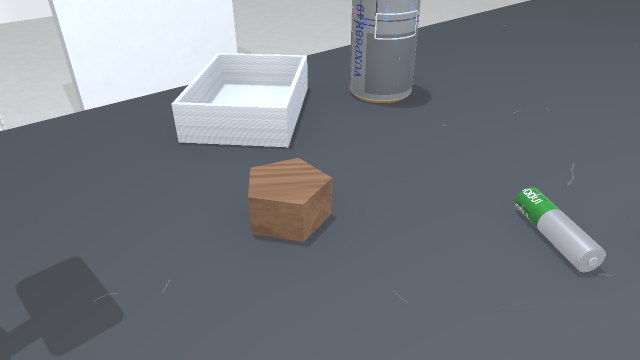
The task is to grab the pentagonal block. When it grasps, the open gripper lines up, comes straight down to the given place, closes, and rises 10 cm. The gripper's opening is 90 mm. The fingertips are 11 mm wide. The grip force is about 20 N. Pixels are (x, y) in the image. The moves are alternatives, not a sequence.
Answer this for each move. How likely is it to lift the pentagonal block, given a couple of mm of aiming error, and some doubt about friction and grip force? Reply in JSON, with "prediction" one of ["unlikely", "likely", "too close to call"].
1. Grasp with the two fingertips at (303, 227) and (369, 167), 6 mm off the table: {"prediction": "unlikely"}
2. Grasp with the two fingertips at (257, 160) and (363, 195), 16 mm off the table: {"prediction": "unlikely"}
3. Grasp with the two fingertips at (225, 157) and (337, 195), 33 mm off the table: {"prediction": "unlikely"}
